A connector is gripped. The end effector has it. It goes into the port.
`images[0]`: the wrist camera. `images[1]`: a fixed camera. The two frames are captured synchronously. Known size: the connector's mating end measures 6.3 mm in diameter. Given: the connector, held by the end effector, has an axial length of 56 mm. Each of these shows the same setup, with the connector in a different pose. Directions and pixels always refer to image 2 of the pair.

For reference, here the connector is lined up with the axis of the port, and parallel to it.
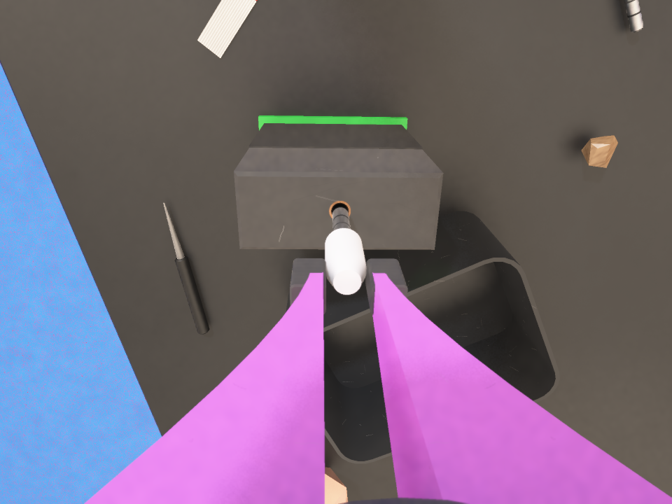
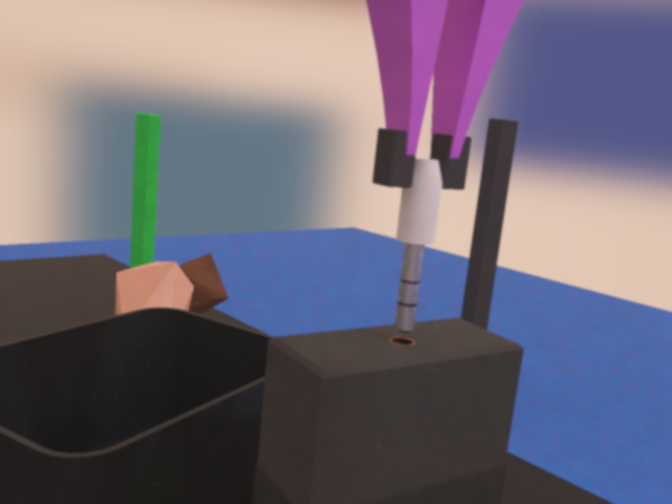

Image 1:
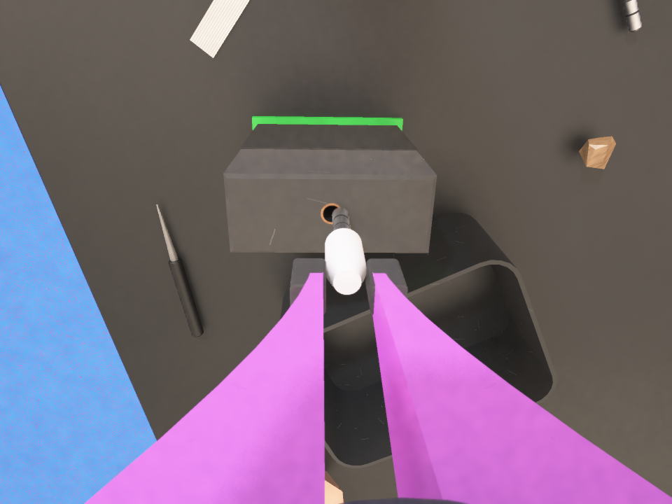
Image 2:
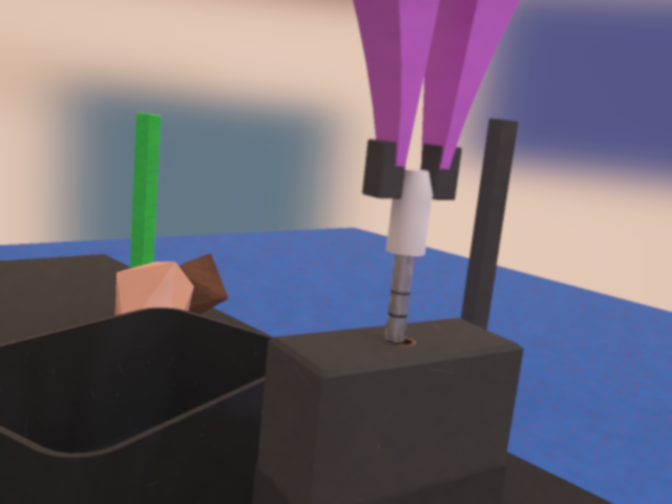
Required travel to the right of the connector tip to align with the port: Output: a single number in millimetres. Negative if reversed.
2.6

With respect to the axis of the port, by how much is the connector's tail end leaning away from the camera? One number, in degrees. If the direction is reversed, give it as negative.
0
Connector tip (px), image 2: (394, 341)
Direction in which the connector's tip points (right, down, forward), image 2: [-0.10, 0.98, 0.19]

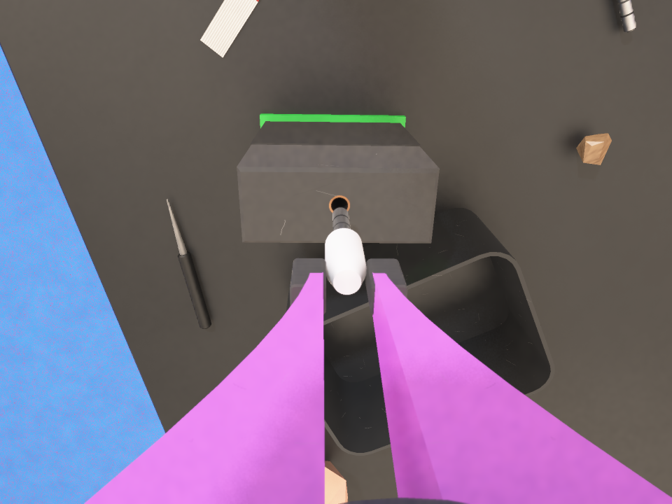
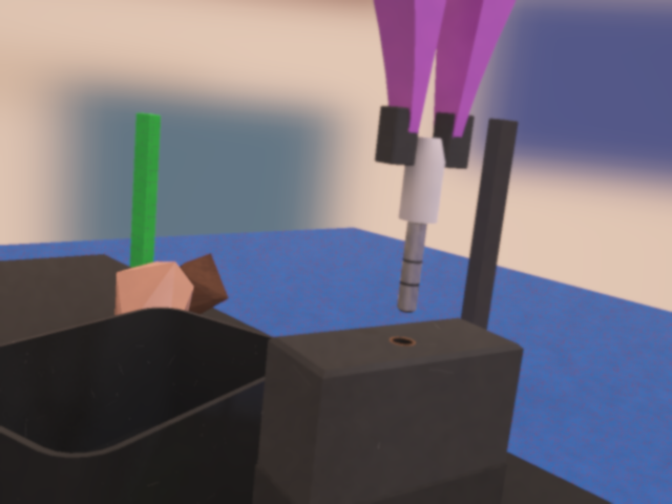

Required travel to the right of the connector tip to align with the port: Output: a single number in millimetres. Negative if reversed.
0.0

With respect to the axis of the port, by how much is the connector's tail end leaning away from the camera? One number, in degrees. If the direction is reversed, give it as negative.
0
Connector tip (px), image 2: (406, 310)
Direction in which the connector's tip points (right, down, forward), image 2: [-0.10, 0.98, 0.19]

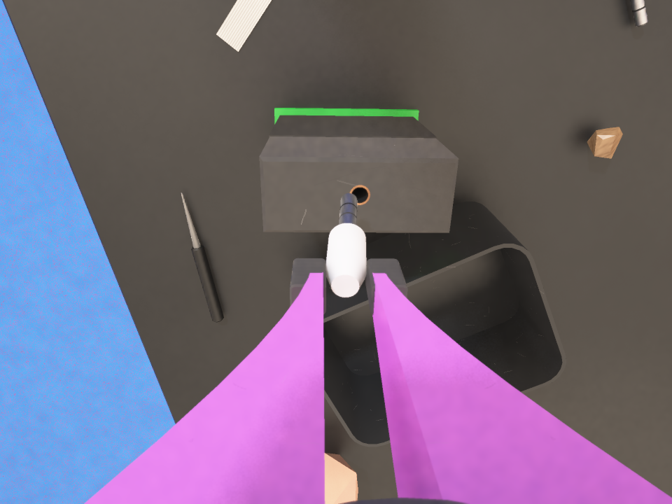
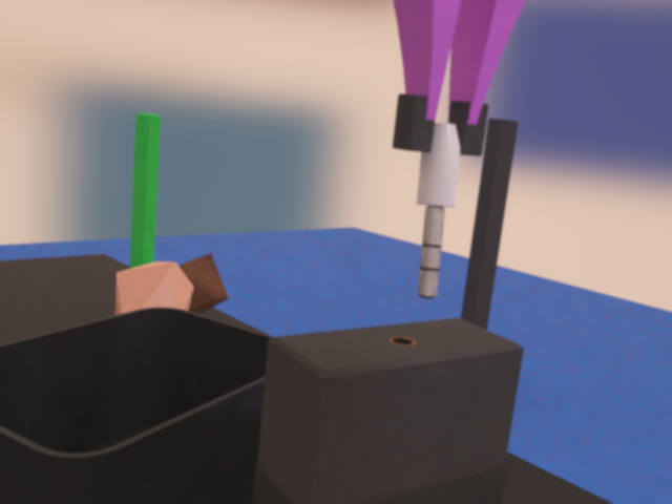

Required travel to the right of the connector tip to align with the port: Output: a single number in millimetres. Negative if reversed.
-6.1

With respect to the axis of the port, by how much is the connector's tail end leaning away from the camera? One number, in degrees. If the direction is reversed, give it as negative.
8
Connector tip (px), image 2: (427, 297)
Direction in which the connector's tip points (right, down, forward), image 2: [-0.08, 1.00, 0.05]

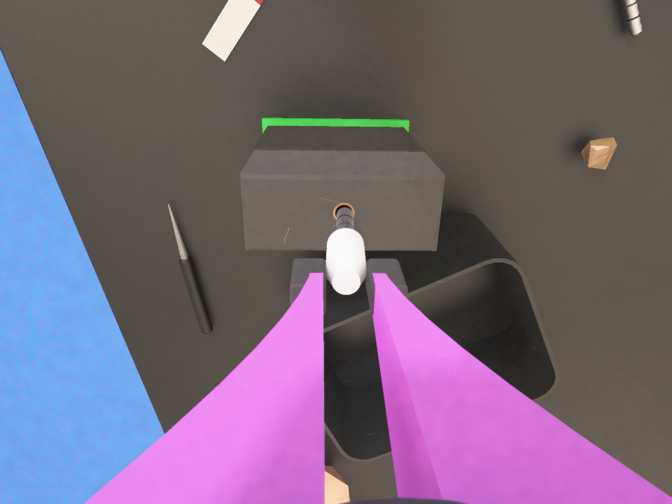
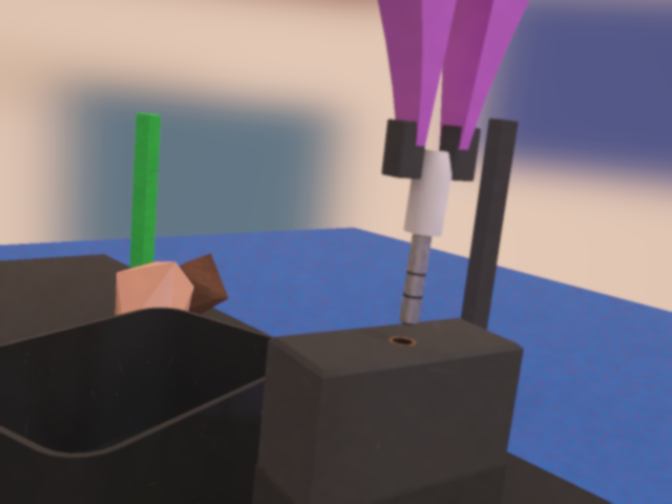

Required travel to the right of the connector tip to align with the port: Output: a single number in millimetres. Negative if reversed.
-1.2

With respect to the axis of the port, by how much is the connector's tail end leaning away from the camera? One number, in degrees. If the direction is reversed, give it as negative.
1
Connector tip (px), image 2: (408, 323)
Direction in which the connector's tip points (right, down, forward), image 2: [-0.13, 0.98, 0.17]

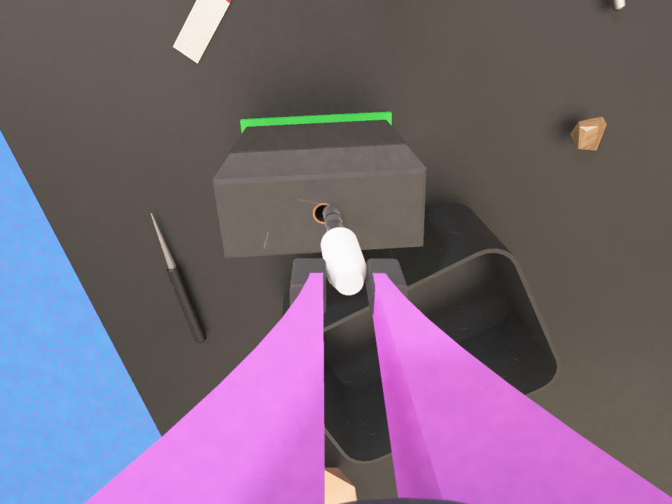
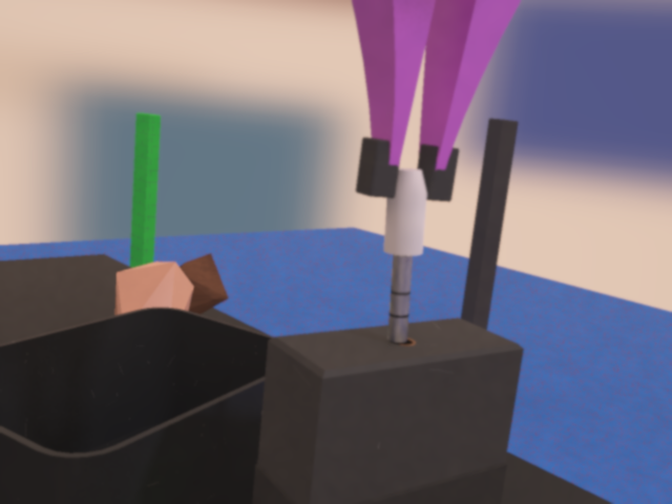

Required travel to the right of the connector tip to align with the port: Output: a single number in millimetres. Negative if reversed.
1.7

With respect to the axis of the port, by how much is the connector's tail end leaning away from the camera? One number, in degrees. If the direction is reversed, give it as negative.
-1
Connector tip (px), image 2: (397, 341)
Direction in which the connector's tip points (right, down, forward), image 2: [-0.04, 0.98, 0.21]
